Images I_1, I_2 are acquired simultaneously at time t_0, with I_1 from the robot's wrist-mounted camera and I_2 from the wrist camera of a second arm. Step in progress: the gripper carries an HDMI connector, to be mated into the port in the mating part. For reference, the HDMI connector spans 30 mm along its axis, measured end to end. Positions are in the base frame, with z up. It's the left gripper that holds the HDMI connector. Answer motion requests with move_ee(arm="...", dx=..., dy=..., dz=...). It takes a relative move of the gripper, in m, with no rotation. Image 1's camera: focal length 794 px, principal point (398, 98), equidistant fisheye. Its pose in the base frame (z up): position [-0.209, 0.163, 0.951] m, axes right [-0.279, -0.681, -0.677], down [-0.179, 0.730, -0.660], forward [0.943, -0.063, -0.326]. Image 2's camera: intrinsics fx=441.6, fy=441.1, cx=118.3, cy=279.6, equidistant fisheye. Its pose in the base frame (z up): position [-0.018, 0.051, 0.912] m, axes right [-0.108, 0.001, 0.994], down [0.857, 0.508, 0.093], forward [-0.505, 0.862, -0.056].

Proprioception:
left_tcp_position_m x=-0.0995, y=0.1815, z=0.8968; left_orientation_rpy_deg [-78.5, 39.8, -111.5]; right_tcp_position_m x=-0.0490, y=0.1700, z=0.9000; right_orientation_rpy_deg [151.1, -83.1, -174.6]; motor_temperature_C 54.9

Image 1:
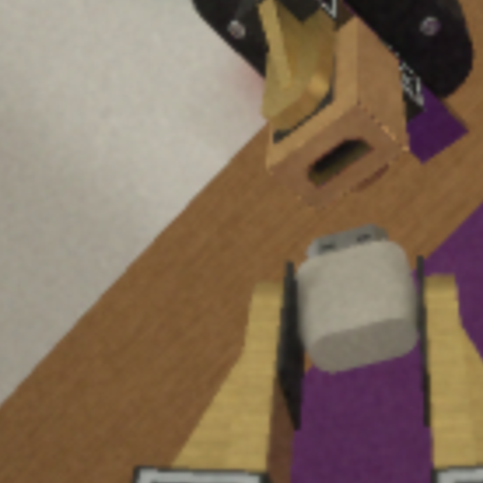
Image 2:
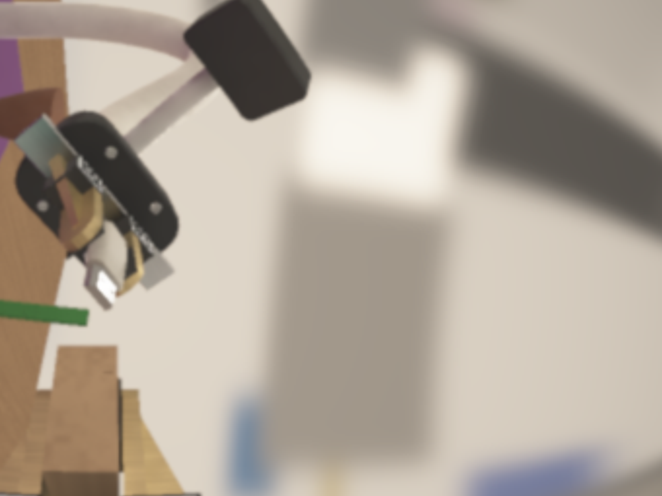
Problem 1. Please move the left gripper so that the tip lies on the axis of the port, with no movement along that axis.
move_ee(arm="left", dx=0.0021, dy=0.0043, dz=-0.0018)
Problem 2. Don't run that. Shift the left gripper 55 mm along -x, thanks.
move_ee(arm="left", dx=-0.0550, dy=0.0000, dz=0.0000)
